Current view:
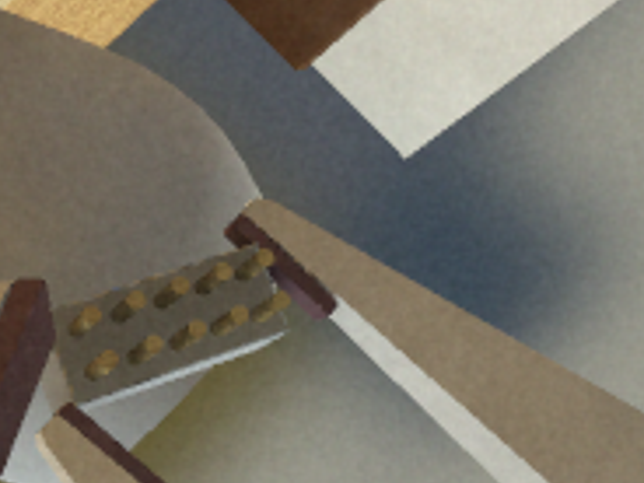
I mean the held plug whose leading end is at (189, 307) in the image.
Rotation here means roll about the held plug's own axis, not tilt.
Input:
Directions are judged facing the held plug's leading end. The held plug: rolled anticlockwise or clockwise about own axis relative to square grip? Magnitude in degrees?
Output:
Clockwise, 27.9°
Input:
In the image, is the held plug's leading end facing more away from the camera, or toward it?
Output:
Toward
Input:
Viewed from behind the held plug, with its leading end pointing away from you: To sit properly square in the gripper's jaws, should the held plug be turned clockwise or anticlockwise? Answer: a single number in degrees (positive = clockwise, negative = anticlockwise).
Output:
27.9
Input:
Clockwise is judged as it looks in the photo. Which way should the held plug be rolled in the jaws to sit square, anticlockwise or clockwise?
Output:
Anticlockwise
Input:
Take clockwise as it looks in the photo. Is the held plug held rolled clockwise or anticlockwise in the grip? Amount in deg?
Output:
Clockwise, 27.9°
